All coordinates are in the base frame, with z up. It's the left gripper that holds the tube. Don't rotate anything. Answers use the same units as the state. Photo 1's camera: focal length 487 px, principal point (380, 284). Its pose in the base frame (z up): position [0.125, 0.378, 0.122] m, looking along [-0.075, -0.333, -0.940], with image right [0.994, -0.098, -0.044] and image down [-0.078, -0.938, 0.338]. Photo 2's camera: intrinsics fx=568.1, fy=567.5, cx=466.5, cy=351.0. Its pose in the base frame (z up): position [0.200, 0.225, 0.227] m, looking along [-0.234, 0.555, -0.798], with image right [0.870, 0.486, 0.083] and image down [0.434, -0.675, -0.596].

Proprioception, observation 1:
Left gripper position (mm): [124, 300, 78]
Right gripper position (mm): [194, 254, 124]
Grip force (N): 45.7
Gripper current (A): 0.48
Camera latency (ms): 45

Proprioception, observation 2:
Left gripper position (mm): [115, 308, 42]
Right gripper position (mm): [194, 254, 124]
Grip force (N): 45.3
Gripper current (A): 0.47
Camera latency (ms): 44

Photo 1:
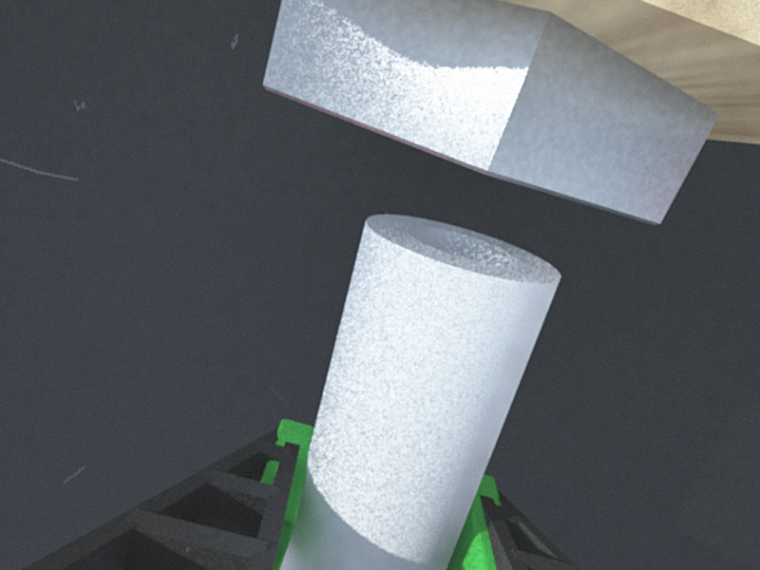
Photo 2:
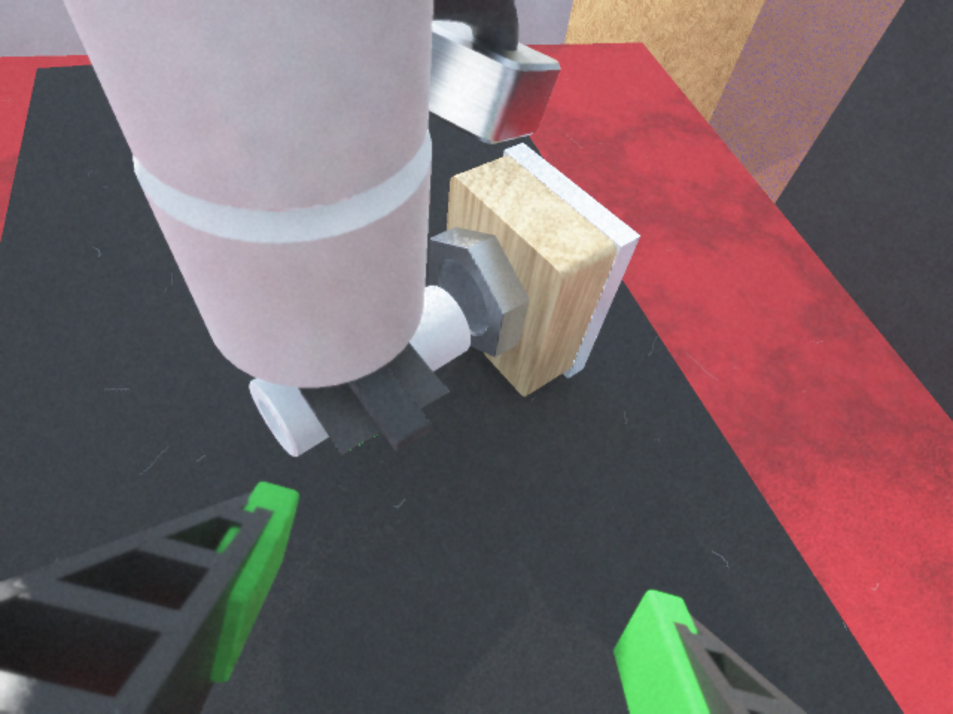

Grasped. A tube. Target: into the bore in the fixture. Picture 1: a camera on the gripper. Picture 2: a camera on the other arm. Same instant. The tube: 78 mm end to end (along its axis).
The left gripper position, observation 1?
[124, 300, 78]
